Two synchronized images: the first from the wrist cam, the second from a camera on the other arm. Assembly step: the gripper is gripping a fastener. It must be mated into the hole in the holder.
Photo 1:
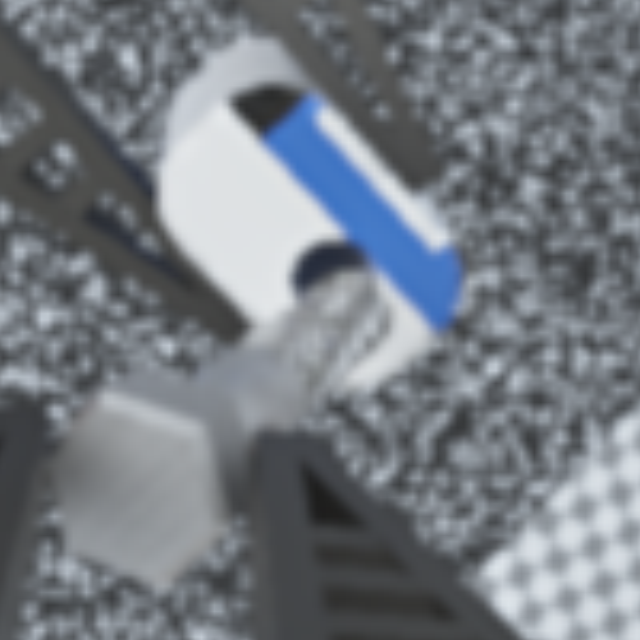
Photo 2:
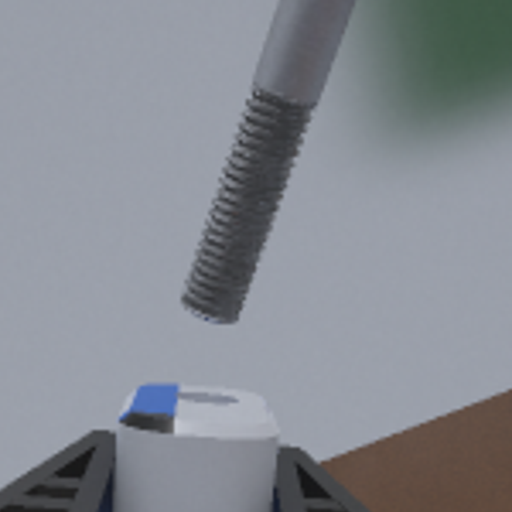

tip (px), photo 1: (352, 312)
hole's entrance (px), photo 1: (332, 279)
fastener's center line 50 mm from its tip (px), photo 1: (192, 442)
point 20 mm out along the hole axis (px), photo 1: (343, 326)
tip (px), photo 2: (208, 311)
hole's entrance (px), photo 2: (206, 398)
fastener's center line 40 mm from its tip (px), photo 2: (303, 41)
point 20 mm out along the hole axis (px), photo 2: (217, 267)
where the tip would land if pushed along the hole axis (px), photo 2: (201, 396)
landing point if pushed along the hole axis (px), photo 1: (344, 282)
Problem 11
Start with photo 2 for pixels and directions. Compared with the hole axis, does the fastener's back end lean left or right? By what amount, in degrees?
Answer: right, 14.3 degrees
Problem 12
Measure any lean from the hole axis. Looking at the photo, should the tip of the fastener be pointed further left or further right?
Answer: It should be pointed further right.
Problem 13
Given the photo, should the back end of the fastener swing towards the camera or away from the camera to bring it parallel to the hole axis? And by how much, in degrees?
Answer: away, 15.0 degrees
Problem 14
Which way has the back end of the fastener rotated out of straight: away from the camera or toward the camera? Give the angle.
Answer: Toward the camera, 15.0°
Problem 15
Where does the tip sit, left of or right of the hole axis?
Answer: left
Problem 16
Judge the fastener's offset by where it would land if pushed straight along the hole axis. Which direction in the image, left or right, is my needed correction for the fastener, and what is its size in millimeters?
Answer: Right, 1 mm
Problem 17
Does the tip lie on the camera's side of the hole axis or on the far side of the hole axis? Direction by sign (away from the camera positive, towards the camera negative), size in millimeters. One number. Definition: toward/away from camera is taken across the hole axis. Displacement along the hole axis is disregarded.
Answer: 1
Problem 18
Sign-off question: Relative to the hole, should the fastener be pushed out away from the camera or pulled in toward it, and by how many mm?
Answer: In toward the camera, 1 mm
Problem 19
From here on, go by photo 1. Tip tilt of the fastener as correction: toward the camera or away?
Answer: As correction, the tip should be tilted 6.6° toward the camera.
